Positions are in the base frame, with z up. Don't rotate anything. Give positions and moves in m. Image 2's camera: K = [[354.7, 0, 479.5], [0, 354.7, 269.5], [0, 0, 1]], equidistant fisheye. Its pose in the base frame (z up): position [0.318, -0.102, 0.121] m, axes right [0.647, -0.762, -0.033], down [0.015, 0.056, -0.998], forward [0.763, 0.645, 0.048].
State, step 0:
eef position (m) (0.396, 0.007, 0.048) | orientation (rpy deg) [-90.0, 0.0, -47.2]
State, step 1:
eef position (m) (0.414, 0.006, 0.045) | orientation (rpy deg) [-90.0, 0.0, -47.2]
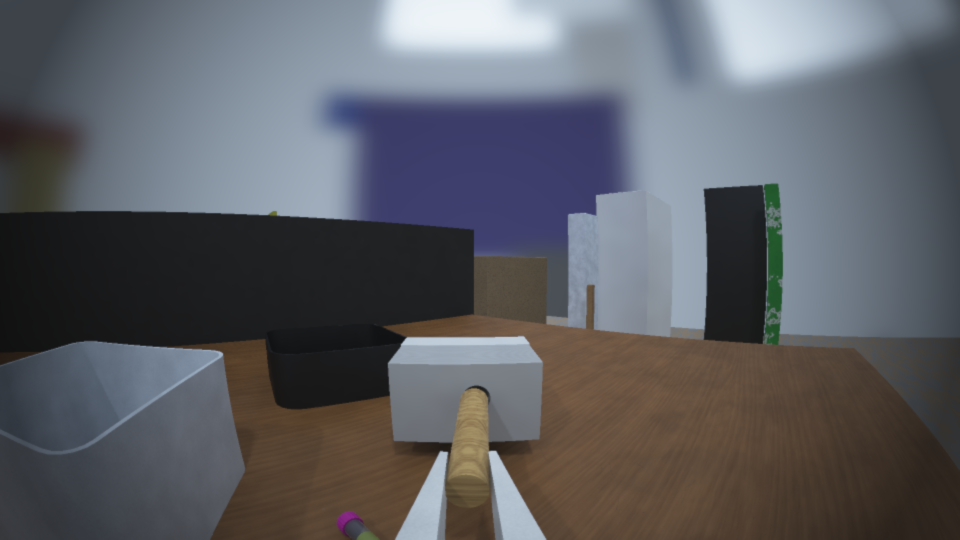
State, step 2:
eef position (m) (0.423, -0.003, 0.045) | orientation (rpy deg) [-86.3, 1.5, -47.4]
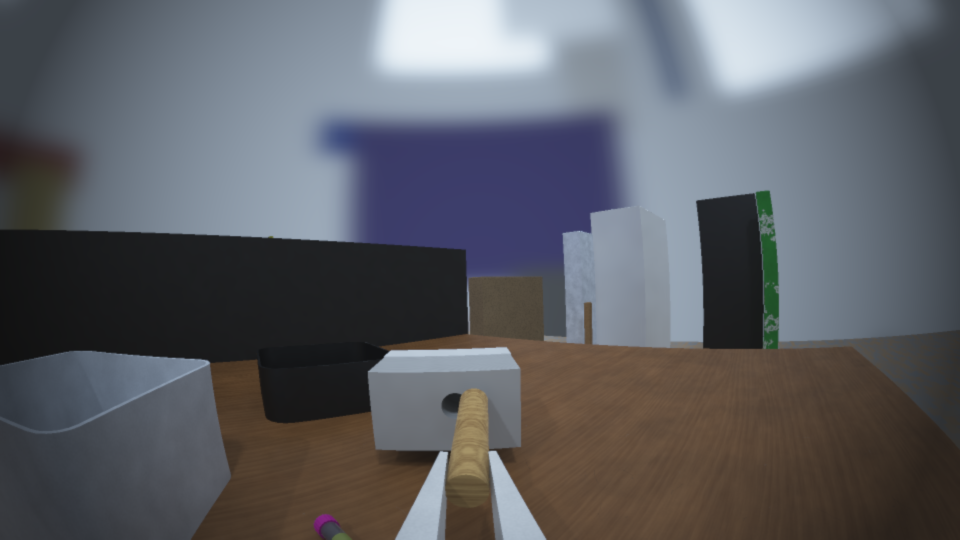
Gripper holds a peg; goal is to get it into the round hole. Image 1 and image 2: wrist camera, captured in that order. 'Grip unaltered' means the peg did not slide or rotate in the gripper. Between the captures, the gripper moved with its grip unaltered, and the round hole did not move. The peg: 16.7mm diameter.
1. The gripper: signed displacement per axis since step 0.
(0.027, -0.010, -0.003)
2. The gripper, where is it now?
(0.423, -0.003, 0.045)
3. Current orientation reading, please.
[-86.3, 1.5, -47.4]
